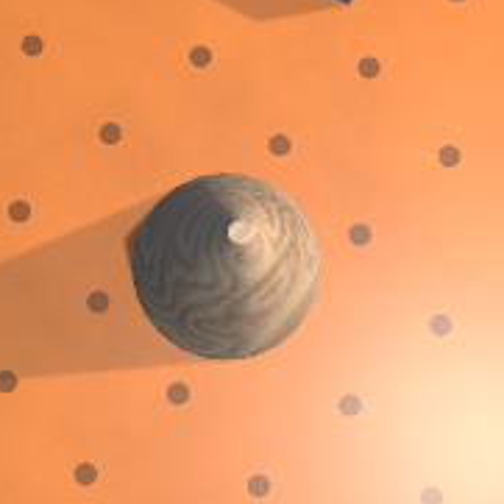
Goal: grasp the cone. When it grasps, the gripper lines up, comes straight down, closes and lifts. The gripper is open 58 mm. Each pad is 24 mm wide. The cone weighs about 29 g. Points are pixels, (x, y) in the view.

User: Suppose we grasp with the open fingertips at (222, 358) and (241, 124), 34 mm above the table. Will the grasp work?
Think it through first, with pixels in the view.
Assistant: Way in: clear.
The fingers overlap it by 30 mm from their tips.
Width at the pads: 25 mm
Once gripped, the pads press on it about 20° from head-on.
Weight: about 29 g
Center of mass: (229, 257), 0 mm horizontally from the middle of where it's gripped
The pads can hold that.
Answer: Yes
